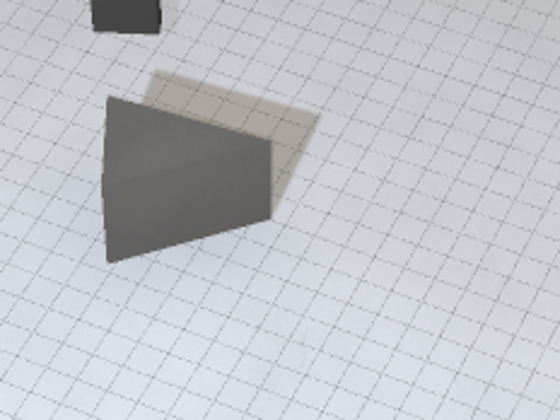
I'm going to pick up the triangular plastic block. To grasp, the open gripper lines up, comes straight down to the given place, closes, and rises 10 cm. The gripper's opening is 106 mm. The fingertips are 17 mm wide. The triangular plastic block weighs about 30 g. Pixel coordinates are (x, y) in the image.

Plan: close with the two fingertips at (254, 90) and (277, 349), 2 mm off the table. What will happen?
It's held firmly, and lifts cleanly.
